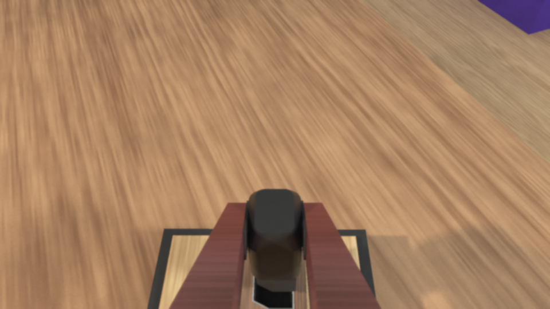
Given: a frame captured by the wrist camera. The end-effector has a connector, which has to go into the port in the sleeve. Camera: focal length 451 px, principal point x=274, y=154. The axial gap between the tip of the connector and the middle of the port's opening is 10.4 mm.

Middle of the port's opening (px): x=273, y=283
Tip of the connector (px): x=276, y=266
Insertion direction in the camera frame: [0.01, 0.69, 0.73]
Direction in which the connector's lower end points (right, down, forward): [0.02, 0.62, 0.79]
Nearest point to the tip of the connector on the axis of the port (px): x=273, y=270
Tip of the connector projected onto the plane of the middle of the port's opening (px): x=276, y=279

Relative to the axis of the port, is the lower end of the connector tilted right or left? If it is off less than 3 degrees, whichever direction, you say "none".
none

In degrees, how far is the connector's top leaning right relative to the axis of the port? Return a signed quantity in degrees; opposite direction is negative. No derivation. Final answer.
-1

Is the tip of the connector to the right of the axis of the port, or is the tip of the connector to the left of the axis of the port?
Right

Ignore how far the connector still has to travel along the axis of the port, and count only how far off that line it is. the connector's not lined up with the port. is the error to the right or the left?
to the right

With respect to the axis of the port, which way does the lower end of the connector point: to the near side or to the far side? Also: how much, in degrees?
5 degrees to the far side

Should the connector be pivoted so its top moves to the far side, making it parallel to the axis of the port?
Yes

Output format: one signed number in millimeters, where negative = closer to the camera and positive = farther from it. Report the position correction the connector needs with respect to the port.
-2

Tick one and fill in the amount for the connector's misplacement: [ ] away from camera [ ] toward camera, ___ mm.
Away from camera, 2 mm
